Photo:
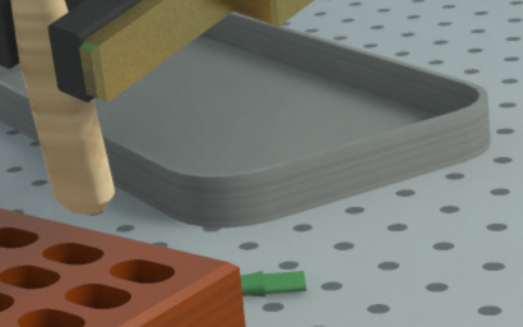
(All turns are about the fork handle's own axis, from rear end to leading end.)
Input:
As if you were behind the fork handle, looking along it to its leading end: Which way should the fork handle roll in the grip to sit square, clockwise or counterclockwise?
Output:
Clockwise
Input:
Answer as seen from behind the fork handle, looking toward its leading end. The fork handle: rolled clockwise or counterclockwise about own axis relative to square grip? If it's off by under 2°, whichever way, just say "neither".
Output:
Counterclockwise
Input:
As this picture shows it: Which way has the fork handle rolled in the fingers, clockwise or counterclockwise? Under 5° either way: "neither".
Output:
Counterclockwise
